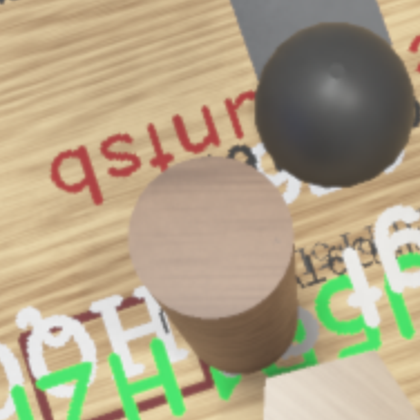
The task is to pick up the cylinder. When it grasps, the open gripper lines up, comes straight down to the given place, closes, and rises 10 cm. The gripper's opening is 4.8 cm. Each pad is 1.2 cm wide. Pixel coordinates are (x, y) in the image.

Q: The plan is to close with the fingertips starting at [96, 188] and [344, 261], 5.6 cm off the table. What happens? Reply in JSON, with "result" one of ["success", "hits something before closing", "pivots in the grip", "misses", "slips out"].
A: {"result": "success"}
